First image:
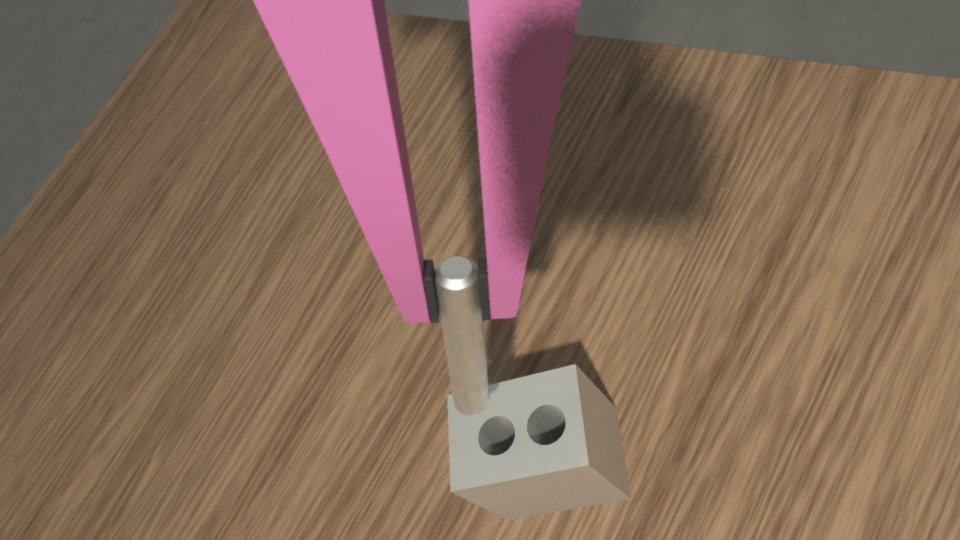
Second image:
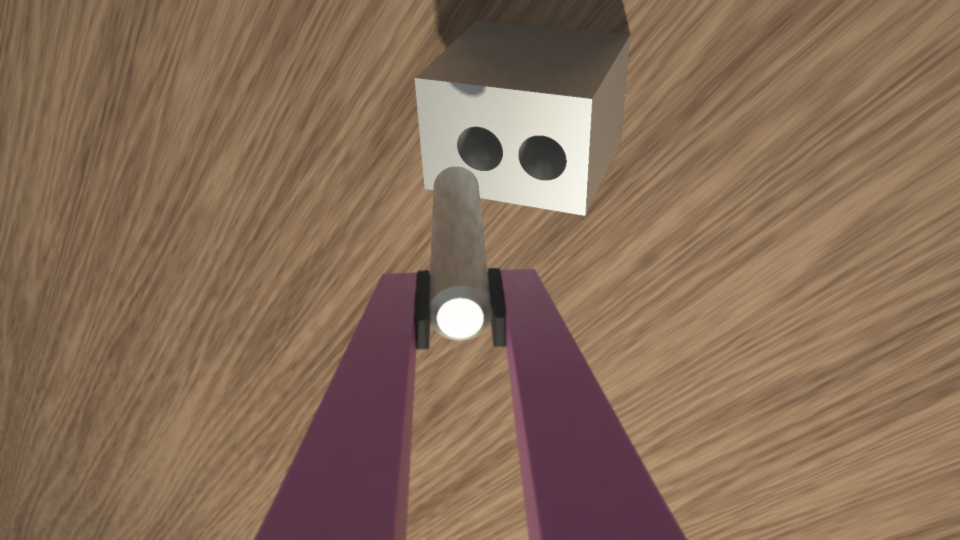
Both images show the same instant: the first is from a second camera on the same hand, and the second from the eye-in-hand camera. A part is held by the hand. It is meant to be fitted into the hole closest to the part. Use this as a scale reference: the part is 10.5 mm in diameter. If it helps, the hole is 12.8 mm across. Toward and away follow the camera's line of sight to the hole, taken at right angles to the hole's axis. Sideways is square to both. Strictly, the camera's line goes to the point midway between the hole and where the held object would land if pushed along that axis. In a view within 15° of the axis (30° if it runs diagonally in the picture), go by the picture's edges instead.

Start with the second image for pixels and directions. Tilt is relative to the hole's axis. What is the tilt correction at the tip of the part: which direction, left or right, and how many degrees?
Right, 13°
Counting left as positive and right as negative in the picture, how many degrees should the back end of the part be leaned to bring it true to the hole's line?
13°
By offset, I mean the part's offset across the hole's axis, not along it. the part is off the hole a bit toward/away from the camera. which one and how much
toward, 4 mm
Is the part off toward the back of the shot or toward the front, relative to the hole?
Toward the front
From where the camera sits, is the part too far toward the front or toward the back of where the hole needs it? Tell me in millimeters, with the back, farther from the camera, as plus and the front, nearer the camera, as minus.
-4 mm
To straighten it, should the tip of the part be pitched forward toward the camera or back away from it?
The tip should be pitched forward toward the camera.
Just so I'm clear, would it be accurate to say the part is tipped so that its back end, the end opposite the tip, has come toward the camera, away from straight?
Yes
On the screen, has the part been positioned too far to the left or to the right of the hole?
It has been positioned too far to the right.
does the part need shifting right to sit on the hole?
no
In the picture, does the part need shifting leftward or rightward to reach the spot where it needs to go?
It needs shifting leftward.
